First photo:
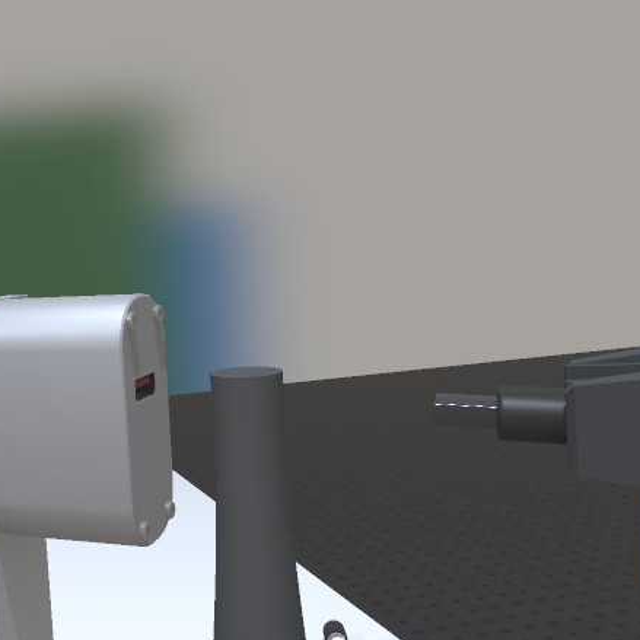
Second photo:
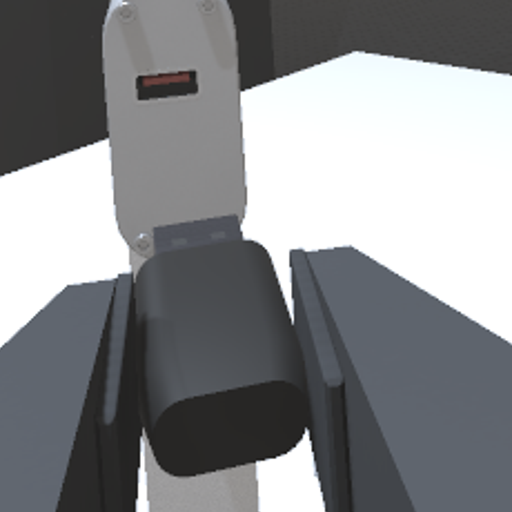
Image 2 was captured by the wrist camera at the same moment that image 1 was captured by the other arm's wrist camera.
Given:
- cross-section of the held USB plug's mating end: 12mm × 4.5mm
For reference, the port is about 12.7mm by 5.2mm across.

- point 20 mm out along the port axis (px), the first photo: (227, 387)
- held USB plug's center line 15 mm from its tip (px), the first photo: (513, 413)
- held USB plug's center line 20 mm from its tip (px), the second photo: (210, 312)
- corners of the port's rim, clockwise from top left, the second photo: (135, 76), (196, 69), (198, 93), (137, 100)
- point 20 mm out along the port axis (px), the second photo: (167, 113)
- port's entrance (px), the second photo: (167, 85)
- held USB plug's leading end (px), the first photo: (434, 408)
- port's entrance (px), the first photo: (145, 386)
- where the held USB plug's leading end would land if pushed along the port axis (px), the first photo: (151, 404)
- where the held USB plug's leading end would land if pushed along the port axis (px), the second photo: (184, 105)

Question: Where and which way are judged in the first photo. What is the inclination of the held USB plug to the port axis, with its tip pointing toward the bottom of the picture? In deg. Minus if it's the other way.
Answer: -2

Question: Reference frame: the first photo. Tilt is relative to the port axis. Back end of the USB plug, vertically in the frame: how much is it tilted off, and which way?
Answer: 2°, down

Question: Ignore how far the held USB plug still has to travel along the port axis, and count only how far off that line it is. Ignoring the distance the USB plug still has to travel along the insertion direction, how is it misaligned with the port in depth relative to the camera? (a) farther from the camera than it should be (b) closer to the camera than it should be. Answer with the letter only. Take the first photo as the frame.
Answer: a
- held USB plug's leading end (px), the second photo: (196, 234)
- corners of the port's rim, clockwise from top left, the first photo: (134, 380), (154, 371), (155, 392), (135, 402)

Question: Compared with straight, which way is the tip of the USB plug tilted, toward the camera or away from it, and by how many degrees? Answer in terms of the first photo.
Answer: Toward the camera, 3°

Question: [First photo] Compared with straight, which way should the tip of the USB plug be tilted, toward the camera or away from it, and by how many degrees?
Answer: Away from the camera, 3°
